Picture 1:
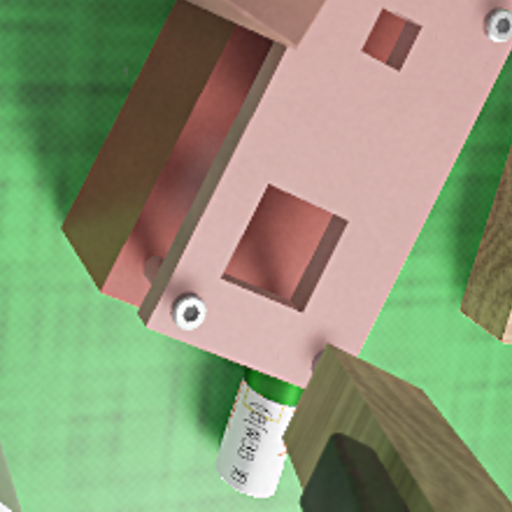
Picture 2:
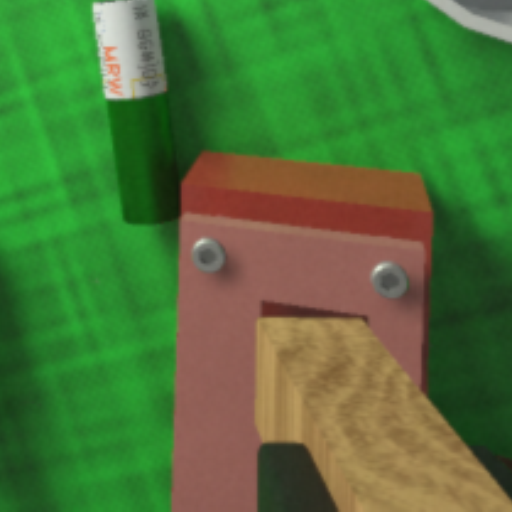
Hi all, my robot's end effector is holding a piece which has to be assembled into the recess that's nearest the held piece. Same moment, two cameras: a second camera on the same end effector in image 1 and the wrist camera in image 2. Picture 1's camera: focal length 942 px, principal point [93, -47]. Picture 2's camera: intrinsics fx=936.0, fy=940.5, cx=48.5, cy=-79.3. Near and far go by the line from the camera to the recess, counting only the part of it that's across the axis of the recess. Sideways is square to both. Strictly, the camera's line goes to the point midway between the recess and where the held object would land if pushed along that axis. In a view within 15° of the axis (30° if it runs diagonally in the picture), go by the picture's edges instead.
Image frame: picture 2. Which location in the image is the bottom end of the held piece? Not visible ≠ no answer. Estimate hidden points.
[307, 370]
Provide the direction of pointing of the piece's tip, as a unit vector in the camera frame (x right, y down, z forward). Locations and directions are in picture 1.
[-0.01, 0.01, 1.00]
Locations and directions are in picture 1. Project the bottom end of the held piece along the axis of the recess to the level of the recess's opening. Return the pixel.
[256, 309]
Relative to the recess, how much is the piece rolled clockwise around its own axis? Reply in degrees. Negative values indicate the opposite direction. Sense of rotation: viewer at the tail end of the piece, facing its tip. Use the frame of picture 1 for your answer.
-1
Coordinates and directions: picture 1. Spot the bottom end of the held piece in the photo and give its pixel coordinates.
[351, 412]
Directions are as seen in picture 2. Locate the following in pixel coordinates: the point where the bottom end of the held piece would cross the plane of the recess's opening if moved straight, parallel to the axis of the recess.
[314, 293]
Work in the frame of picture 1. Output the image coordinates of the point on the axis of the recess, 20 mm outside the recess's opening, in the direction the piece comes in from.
[346, 302]
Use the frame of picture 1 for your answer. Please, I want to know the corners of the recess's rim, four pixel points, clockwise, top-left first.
[268, 183], [349, 220], [302, 313], [220, 278]
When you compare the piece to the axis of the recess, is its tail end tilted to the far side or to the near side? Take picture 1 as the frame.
near side
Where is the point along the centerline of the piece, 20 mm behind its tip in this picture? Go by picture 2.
[353, 445]
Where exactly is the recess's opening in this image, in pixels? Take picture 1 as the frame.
[285, 249]
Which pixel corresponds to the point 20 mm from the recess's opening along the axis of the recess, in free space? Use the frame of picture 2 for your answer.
[308, 415]
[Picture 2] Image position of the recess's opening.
[312, 360]
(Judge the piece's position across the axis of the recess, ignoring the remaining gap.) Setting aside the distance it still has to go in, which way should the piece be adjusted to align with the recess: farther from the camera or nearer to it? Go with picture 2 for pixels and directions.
Farther
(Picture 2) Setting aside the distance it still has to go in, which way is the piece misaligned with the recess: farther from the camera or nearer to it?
Nearer
